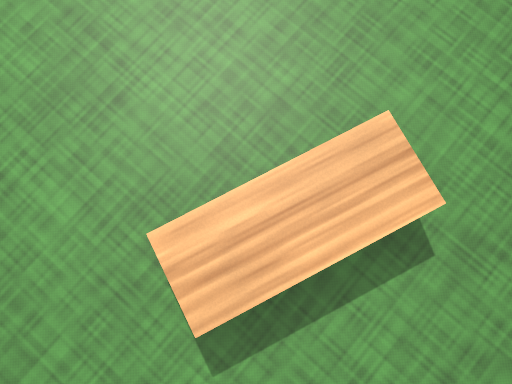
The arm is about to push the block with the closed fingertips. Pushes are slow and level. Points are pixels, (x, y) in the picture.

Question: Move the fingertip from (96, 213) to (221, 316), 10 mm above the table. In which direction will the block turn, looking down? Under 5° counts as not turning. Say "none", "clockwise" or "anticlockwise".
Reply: anticlockwise
